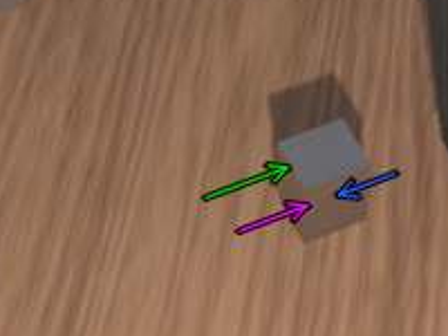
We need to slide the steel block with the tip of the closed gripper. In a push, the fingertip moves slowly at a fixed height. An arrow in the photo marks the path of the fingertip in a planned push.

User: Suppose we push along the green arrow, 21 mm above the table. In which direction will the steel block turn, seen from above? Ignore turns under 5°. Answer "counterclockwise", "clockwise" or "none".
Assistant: clockwise
